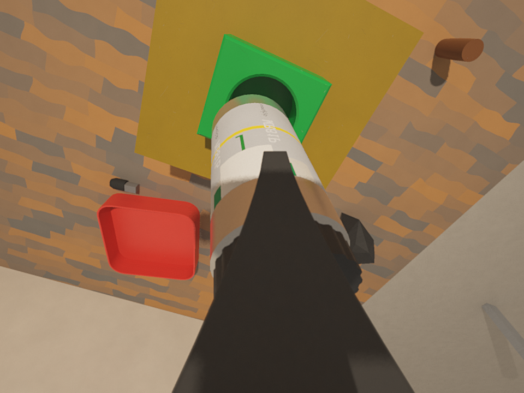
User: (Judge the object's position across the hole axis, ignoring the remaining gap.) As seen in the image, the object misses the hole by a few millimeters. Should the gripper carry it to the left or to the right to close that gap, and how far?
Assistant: To the right, 7 mm
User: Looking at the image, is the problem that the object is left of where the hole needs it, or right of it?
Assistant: It's left of it.
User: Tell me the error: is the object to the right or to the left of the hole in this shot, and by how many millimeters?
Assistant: To the left, 7 millimeters
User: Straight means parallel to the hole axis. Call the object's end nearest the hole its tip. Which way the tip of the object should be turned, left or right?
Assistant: It should be turned to the right.
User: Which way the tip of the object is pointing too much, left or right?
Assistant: It points too much to the left.
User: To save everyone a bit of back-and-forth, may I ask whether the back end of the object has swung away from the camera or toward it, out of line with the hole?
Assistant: Away
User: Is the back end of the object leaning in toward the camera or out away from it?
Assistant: away
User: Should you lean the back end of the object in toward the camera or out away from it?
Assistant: toward
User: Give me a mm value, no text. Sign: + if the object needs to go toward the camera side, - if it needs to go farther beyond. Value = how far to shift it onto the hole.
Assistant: 5
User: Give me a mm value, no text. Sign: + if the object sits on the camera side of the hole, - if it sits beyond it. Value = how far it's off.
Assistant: -5
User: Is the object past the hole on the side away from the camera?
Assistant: Yes
